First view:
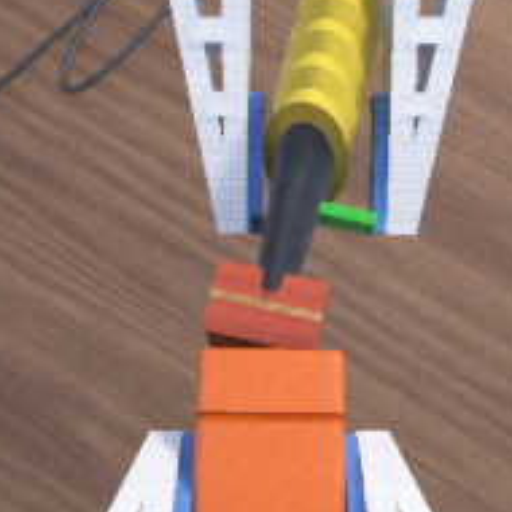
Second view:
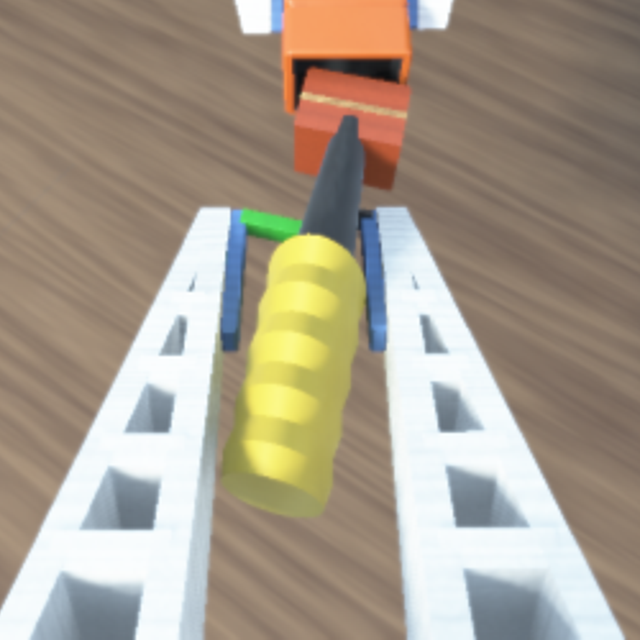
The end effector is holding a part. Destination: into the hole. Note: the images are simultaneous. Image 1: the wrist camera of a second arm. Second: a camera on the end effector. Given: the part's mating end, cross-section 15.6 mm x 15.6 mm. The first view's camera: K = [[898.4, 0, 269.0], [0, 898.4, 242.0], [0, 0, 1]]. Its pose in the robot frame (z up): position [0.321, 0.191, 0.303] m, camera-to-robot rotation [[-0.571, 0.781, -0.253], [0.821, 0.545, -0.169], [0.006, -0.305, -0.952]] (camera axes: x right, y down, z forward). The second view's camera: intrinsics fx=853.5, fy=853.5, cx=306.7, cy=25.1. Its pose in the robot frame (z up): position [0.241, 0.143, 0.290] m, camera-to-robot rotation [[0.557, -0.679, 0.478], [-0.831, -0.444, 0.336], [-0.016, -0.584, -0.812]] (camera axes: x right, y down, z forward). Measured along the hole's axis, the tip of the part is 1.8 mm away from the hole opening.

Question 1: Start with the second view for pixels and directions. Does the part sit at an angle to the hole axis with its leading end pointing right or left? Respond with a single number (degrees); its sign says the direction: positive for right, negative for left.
13
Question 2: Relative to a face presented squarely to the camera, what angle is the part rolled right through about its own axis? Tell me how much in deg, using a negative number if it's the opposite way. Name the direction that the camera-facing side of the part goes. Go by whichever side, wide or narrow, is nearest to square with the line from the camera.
-3
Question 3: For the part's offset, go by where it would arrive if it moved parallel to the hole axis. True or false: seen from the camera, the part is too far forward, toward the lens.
False
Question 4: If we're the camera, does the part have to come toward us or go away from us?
toward us
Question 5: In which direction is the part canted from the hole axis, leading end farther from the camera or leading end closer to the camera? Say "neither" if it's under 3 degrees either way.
neither
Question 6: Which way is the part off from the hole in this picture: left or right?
right
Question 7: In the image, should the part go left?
Yes
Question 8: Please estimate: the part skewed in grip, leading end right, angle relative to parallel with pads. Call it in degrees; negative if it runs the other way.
13
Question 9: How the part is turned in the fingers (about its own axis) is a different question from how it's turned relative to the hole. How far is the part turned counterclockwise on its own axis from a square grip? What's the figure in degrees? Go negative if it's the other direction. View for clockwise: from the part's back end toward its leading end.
0
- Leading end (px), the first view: (258, 353)
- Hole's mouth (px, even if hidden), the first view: (271, 363)
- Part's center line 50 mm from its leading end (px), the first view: (331, 55)
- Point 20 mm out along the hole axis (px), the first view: (272, 230)
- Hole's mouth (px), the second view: (345, 85)
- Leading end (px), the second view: (357, 101)
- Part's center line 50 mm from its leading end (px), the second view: (283, 444)
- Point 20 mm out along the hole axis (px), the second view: (350, 206)
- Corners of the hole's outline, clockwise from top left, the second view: (294, 58), (400, 58), (392, 110), (295, 110)
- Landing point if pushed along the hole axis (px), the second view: (357, 91)
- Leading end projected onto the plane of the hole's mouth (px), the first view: (258, 365)
